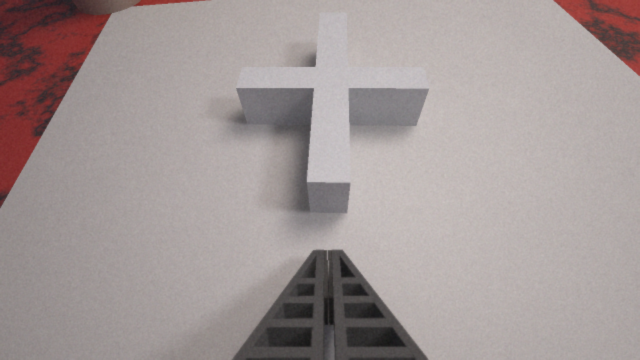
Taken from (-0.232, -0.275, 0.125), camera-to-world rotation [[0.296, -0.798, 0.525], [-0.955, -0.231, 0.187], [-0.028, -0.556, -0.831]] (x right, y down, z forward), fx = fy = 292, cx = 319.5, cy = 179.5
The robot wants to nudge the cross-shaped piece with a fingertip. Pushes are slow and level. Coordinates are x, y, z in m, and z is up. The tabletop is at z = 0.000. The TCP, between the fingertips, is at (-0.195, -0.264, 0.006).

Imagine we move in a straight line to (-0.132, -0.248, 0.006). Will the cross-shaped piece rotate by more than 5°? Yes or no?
No
